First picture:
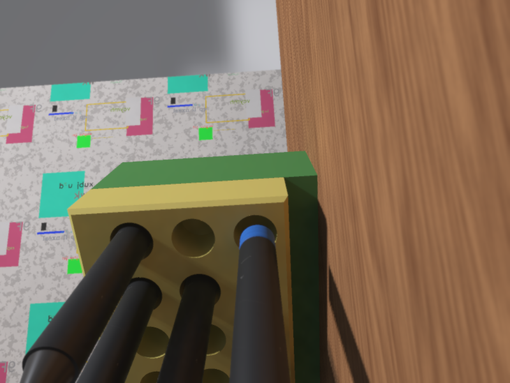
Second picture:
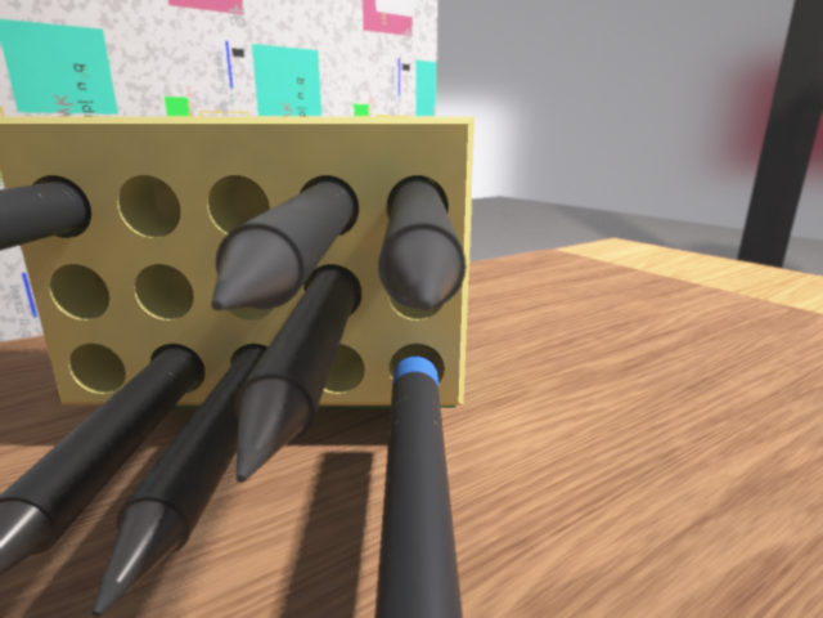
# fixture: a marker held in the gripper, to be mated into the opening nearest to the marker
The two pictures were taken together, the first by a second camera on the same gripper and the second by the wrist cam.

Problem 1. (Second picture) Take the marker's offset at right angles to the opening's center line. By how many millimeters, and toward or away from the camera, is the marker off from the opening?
0.8 mm away from the camera.
